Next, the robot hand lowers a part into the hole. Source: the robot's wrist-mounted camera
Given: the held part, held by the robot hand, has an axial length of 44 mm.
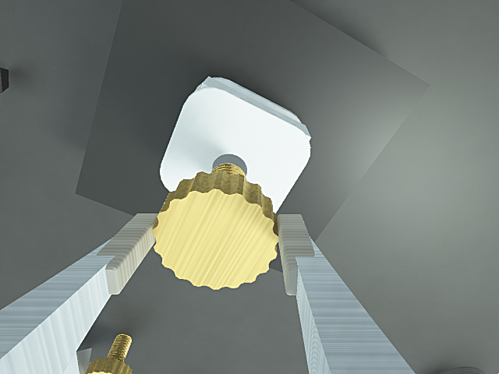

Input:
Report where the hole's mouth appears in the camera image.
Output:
[229, 170]
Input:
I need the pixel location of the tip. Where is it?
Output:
[227, 179]
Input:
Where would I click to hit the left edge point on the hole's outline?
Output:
[211, 167]
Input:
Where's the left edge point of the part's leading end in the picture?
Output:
[211, 176]
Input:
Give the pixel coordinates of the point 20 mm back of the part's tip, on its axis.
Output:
[223, 203]
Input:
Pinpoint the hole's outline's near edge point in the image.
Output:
[232, 154]
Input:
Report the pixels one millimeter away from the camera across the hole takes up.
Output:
2.0
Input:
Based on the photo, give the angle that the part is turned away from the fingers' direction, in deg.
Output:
12
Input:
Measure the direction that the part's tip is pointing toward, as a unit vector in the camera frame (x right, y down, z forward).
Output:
[0.00, -0.48, 0.88]
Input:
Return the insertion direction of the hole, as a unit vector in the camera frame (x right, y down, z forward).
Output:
[0.00, -0.48, 0.88]
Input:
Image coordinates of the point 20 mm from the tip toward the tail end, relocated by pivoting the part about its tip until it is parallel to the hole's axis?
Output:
[223, 203]
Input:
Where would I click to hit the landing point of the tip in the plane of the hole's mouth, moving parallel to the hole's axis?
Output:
[229, 170]
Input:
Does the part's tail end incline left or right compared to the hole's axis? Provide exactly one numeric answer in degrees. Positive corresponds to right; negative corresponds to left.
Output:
0
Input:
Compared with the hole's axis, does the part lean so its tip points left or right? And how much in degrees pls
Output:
0°
